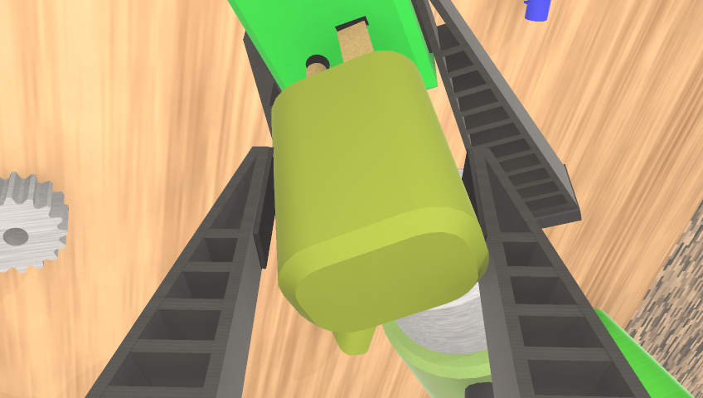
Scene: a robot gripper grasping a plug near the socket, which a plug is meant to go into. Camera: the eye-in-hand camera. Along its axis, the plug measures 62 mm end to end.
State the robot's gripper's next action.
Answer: Tilt the plug's tail end 9° left and 3° away from the camera, pivoting on its tip. Then guide it straight in.
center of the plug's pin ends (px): (340, 61)
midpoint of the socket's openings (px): (341, 57)
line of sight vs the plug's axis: 32°
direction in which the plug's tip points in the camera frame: [-0.13, -0.70, 0.70]
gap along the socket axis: 1.5 mm
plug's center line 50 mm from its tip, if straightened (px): (326, 236)
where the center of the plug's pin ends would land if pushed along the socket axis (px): (340, 57)
